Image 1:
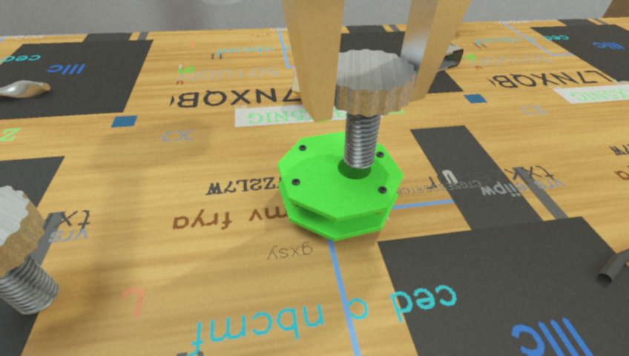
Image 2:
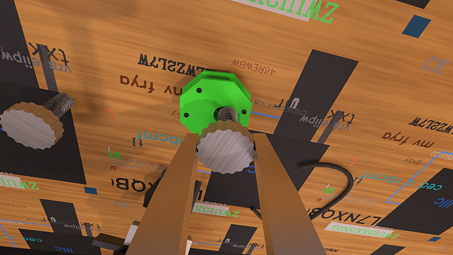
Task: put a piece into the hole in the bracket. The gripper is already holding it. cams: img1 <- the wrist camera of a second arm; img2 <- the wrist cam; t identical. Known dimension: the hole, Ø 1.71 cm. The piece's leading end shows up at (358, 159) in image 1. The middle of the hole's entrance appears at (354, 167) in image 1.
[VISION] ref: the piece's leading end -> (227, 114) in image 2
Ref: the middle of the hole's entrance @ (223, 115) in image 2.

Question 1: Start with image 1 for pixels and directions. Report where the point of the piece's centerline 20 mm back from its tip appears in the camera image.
(362, 126)
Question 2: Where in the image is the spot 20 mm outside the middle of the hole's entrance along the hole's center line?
(359, 136)
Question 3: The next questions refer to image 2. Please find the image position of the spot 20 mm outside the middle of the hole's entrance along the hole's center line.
(223, 129)
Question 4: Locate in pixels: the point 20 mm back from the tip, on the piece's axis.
(226, 128)
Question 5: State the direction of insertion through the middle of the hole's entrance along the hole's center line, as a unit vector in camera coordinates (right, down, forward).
[0.00, -0.60, 0.80]
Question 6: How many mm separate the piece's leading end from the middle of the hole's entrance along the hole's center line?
2.5 mm
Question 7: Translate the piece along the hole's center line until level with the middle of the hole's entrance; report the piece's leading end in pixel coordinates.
(227, 112)
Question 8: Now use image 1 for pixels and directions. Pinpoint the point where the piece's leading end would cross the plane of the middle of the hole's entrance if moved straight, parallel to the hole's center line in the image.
(358, 163)
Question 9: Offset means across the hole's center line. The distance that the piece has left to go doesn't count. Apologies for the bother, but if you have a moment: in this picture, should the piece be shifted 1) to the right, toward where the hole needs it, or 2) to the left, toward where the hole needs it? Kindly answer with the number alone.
2
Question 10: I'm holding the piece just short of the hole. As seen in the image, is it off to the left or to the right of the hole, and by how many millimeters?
To the right, 1.6 mm
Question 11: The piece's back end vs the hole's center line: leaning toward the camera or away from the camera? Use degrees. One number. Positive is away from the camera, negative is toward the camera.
0
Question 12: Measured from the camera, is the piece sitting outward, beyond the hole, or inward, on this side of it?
Outward
